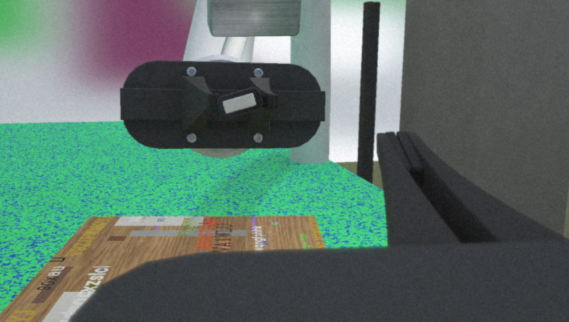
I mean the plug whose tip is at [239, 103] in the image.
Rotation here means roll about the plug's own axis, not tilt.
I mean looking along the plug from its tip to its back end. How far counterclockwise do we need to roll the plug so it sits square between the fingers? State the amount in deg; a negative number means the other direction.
-17
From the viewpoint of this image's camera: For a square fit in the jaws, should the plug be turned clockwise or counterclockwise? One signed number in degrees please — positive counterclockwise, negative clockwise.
-17
